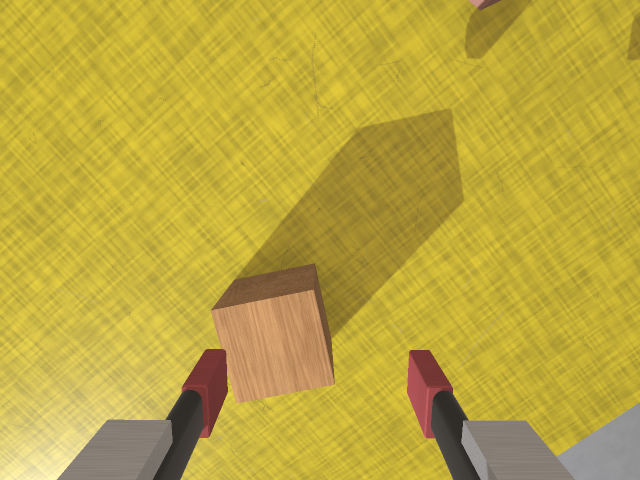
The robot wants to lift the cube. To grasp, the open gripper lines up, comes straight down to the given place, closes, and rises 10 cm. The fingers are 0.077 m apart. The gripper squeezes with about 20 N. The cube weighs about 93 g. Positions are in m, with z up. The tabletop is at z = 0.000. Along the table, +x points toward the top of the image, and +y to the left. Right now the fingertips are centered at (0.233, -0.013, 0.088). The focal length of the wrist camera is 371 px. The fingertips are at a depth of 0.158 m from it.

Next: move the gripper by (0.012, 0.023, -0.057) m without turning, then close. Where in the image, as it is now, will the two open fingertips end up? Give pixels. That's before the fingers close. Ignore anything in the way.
(210, 299) and (345, 299)

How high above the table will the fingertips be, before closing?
0.030 m

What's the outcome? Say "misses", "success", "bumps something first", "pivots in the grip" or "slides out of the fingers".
success

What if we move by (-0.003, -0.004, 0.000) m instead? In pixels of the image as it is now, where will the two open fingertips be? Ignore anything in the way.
(236, 376) and (415, 377)

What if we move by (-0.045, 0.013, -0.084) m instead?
(241, 366) and (356, 366)

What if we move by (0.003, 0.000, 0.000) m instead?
(227, 365) and (408, 366)

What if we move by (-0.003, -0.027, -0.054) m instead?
(297, 325) and (431, 326)

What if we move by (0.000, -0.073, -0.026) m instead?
(386, 343) and (541, 344)

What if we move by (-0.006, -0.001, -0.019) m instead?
(240, 361) and (399, 362)

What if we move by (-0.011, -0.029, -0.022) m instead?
(297, 367) and (454, 367)

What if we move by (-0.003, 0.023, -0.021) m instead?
(190, 354) and (350, 355)
